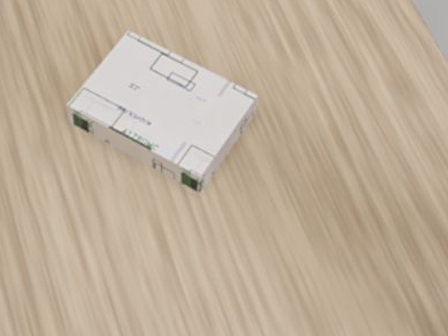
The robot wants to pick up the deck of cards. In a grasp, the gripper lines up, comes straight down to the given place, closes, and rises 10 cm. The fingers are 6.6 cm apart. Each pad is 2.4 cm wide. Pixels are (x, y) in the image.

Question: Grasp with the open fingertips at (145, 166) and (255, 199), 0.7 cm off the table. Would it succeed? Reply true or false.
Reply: false
